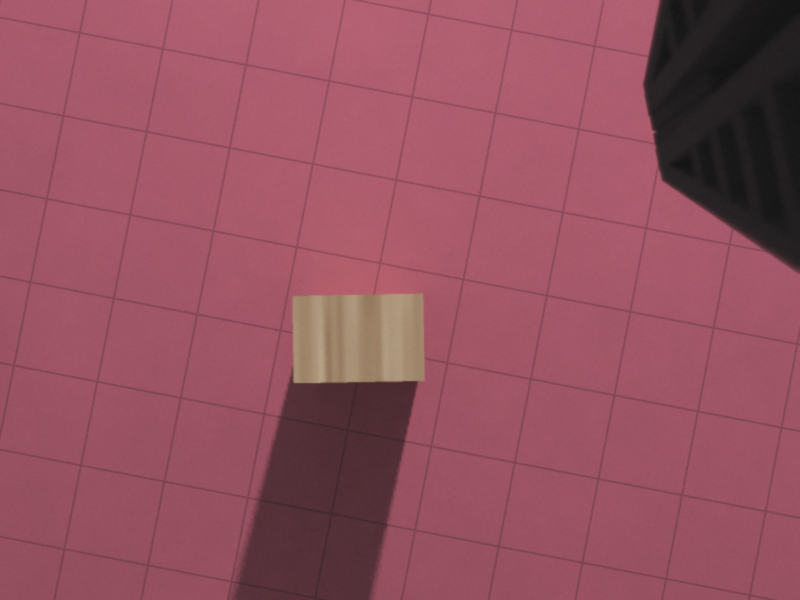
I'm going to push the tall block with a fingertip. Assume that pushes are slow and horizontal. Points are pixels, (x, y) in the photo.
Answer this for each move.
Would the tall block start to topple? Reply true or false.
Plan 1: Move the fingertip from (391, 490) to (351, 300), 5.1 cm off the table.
true
